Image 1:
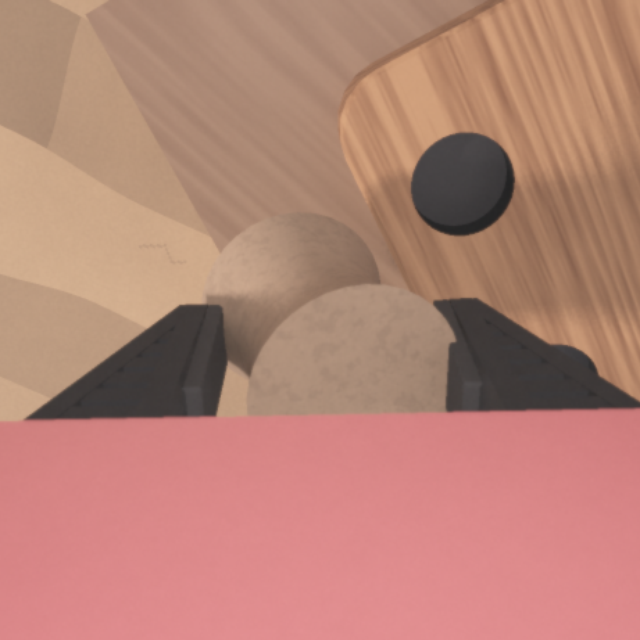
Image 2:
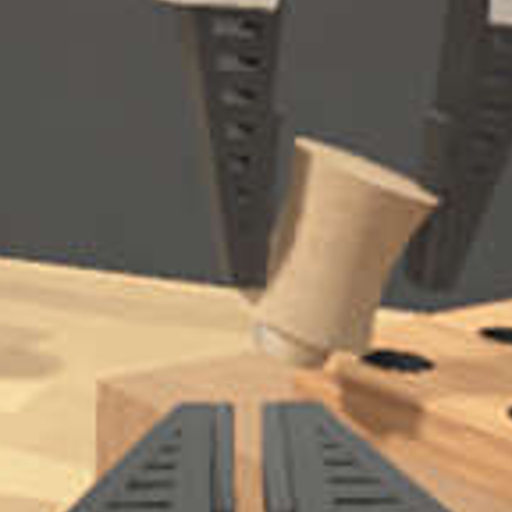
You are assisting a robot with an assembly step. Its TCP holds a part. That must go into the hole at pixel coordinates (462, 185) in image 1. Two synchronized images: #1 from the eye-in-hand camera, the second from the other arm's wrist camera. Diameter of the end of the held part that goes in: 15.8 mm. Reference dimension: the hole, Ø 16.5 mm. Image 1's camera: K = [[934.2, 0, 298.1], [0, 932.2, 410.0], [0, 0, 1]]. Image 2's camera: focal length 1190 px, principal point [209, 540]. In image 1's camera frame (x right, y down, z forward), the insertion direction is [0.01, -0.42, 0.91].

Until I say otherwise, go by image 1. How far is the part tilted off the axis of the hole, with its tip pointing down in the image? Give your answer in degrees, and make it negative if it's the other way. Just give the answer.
-4
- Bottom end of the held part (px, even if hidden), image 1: [281, 287]
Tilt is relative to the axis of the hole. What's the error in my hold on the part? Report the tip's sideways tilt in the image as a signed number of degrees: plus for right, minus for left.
-17°
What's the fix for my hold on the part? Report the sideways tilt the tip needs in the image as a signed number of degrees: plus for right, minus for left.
17°
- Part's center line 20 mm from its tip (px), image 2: [329, 257]
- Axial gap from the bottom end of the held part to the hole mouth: 6.3 mm
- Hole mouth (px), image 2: [396, 360]
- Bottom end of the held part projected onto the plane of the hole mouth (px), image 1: [282, 275]
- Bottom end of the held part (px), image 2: [288, 353]
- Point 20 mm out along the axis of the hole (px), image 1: [483, 214]
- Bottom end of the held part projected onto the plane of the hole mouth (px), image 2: [285, 384]
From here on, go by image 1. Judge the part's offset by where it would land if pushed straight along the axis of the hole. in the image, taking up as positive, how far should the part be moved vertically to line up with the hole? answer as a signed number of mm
+15.0 mm
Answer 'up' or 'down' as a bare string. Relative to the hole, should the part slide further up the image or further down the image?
up
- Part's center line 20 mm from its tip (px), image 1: [317, 336]
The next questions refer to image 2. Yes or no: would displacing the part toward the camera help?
No
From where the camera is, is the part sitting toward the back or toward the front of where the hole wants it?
front
